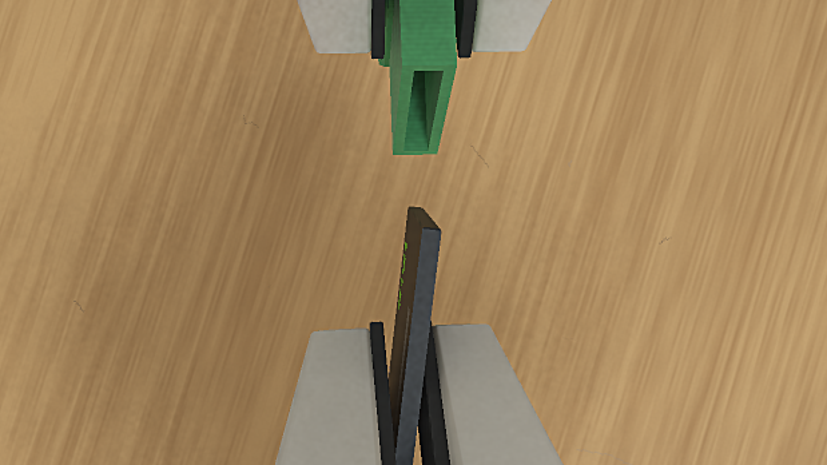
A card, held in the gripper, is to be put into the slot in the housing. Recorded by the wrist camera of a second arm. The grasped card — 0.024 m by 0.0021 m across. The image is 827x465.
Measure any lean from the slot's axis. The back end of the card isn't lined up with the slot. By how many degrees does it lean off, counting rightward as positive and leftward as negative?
-9.2°
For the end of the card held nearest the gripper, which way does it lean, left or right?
left
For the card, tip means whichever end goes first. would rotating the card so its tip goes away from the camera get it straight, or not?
yes
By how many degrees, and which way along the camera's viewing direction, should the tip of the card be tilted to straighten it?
23.0° away from the camera
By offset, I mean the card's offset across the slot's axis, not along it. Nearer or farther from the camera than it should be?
nearer
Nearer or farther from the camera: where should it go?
farther
